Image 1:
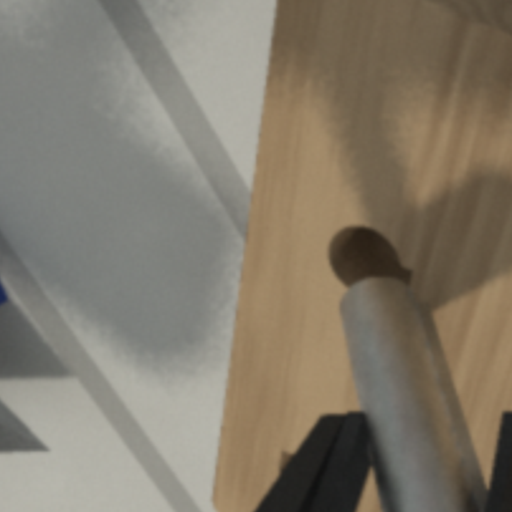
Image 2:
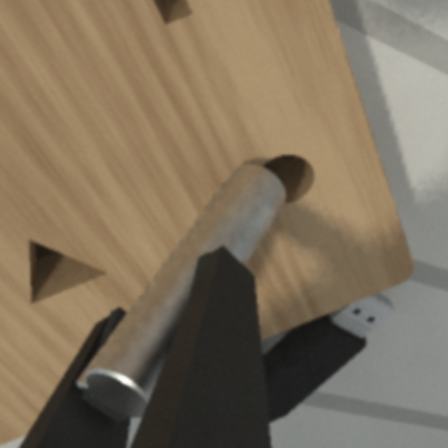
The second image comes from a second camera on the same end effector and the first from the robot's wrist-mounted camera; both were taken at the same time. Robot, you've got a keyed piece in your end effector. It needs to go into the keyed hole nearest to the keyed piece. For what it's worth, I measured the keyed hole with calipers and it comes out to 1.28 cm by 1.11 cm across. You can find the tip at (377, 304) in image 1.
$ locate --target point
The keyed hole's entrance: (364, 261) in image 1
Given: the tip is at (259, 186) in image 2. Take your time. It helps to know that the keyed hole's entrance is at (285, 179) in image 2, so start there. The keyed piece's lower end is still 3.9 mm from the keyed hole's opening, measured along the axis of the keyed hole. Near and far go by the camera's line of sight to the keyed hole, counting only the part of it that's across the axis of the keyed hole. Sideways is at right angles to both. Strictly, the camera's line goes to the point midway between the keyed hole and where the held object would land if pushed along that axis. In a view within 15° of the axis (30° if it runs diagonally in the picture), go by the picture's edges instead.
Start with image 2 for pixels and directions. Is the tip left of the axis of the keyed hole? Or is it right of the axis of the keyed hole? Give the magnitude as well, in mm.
5 mm left
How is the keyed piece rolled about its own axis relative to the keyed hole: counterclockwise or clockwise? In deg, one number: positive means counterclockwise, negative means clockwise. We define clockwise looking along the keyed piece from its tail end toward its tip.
0
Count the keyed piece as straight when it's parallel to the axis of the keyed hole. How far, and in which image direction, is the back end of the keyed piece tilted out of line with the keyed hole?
35° to the left
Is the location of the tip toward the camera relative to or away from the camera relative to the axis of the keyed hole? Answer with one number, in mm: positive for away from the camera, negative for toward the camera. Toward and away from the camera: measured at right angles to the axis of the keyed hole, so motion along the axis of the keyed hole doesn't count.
-3
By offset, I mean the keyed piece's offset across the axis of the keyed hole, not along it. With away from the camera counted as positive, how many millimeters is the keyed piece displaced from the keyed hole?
-3 mm
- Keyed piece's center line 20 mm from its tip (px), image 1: (401, 400)
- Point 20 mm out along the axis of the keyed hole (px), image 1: (294, 320)
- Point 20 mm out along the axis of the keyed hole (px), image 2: (308, 246)
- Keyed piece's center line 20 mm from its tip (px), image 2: (207, 262)
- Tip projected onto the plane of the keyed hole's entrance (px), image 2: (256, 174)
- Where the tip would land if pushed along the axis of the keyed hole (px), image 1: (388, 293)
